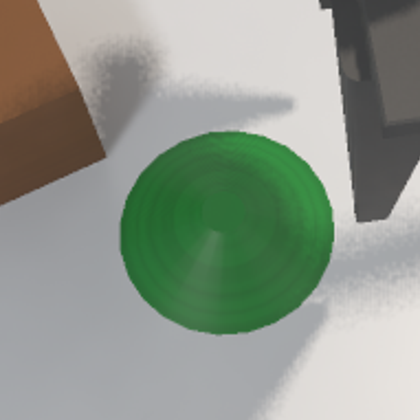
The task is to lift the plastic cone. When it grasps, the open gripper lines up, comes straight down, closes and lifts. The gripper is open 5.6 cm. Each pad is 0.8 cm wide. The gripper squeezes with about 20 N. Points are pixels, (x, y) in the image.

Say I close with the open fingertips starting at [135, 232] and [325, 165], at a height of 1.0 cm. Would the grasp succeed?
No.
